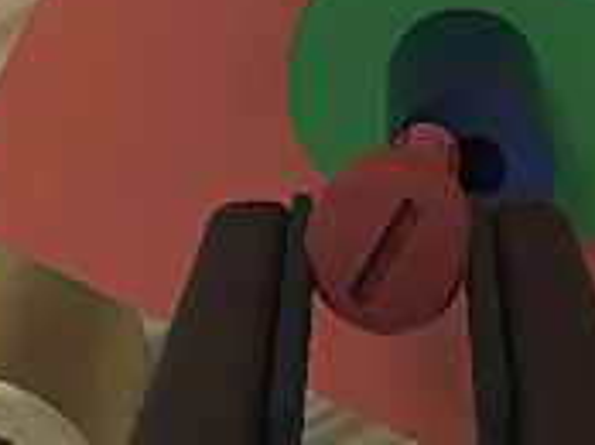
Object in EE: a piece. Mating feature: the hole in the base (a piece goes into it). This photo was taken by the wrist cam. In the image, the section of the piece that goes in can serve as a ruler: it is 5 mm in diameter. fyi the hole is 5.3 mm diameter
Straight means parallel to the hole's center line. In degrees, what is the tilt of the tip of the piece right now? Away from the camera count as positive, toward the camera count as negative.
+16°

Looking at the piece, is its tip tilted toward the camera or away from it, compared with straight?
away

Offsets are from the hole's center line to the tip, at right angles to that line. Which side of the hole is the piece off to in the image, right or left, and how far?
Left, 3.2 mm

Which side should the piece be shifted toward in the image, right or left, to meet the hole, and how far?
Right, 3.2 mm

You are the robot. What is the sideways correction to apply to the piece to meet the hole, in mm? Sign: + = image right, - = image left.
+3.2 mm

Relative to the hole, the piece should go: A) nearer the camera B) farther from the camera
B

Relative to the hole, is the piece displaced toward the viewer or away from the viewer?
Toward the viewer

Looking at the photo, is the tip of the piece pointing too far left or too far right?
It's pointing too far right.
